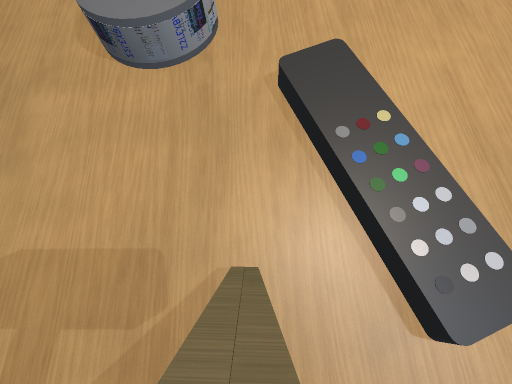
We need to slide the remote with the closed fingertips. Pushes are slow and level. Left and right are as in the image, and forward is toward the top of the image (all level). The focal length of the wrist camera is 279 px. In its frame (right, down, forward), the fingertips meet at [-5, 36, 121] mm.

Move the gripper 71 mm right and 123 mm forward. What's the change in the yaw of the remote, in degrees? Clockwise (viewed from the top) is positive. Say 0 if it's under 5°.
31
